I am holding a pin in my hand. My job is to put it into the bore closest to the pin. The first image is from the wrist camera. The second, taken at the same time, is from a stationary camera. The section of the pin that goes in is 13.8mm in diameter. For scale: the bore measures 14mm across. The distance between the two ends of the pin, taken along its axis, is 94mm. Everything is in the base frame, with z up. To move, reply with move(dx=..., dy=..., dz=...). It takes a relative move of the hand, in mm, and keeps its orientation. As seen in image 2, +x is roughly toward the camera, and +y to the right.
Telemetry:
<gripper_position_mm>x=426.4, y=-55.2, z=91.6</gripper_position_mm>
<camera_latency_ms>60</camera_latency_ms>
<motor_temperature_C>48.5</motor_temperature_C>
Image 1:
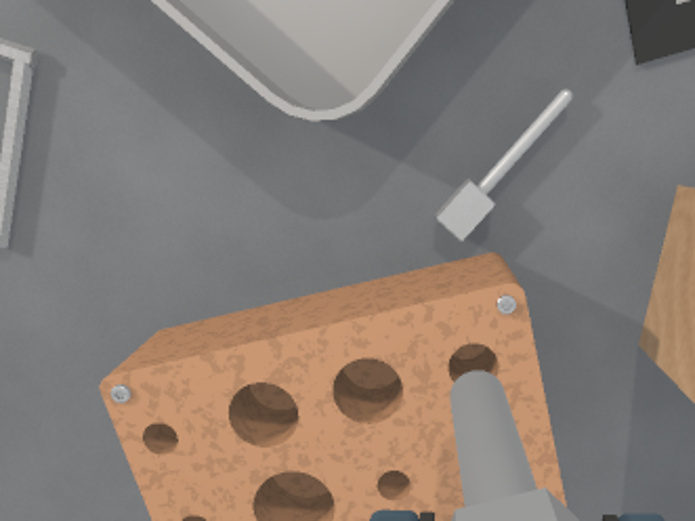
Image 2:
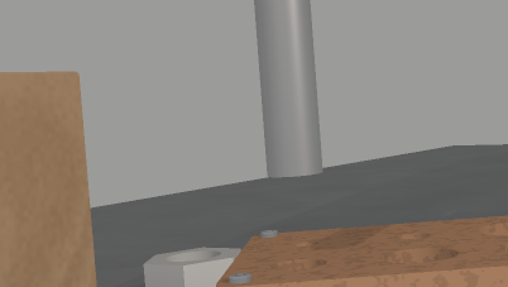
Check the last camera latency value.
60 ms
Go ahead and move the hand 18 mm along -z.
move(dx=0.0, dy=0.0, dz=-18.0)
